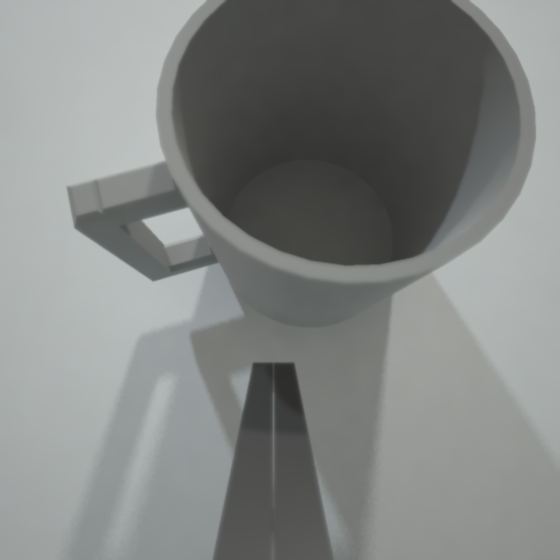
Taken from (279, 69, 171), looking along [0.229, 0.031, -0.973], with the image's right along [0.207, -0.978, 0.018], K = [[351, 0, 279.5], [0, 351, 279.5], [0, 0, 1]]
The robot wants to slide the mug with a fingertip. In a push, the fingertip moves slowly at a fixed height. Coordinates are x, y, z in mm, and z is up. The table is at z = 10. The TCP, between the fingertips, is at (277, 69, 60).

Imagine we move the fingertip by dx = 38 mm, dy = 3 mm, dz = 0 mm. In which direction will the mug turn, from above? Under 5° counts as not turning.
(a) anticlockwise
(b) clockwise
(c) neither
c

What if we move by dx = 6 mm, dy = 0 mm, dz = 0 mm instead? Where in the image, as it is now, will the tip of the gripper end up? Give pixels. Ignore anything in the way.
(277, 352)

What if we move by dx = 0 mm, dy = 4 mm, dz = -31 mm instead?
(263, 367)

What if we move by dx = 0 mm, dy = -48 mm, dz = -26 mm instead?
(400, 397)

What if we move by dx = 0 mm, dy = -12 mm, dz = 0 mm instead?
(313, 380)

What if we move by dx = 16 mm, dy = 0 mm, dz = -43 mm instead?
(281, 332)
